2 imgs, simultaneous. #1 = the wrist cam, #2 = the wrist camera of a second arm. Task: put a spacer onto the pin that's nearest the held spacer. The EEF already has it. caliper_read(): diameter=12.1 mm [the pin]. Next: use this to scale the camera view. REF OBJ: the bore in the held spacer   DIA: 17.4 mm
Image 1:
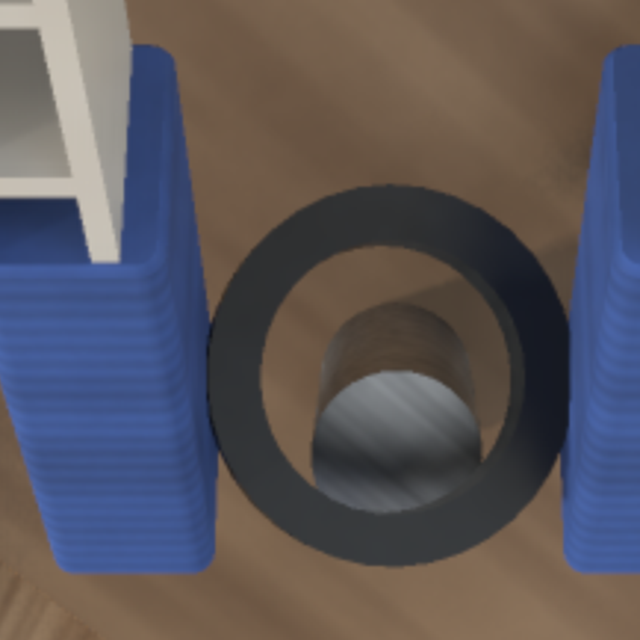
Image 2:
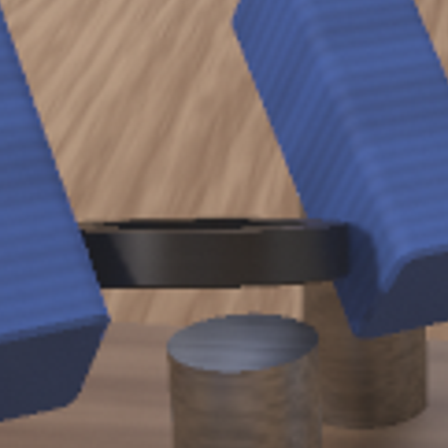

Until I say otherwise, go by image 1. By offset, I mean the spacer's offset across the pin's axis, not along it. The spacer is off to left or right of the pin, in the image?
Left
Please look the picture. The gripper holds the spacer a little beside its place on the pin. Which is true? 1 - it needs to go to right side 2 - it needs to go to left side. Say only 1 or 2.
1
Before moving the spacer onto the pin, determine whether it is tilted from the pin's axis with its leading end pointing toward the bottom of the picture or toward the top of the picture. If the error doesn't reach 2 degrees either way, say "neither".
Down
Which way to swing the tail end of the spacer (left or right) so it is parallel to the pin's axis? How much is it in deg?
9 degrees left
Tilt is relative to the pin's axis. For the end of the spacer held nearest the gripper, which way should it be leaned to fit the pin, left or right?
left
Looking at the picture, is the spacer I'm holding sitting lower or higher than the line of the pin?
higher
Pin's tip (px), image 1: (396, 457)
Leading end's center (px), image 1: (383, 380)
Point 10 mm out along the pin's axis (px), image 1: (397, 499)
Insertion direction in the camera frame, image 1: [0.00, -0.43, 0.90]
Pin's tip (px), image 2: (243, 341)
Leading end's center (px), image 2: (200, 278)
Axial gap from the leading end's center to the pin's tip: 3.6 mm
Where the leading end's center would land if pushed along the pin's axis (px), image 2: (203, 318)
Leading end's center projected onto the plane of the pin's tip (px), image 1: (384, 367)
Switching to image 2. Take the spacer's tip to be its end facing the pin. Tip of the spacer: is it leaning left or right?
Left.
